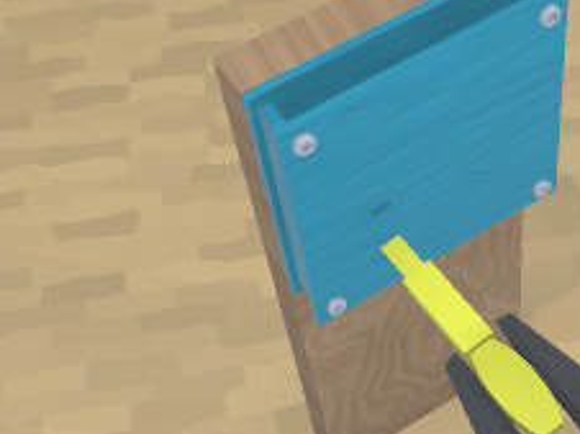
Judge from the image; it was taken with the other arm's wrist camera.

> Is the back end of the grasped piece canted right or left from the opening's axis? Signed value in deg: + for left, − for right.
-1
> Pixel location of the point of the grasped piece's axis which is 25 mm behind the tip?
[452, 314]
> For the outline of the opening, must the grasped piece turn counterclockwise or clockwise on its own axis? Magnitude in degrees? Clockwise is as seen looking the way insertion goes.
Can't tell exactly from this view: somewhere between 40° clockwise and 8° counterclockwise. I'd look again from closer, or from another side.
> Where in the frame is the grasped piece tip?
[391, 244]
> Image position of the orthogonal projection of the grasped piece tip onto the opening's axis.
[400, 234]
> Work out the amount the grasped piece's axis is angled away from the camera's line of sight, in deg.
56
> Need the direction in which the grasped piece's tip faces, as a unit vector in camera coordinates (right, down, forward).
[-0.59, -0.66, 0.46]
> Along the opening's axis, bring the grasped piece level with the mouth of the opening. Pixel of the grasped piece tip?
[371, 220]
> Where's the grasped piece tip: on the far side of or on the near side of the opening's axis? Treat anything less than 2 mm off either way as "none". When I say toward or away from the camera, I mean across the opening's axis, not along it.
none
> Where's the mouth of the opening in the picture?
[380, 209]
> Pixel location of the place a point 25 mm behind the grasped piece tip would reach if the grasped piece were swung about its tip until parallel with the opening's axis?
[451, 317]
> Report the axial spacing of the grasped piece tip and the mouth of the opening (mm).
9
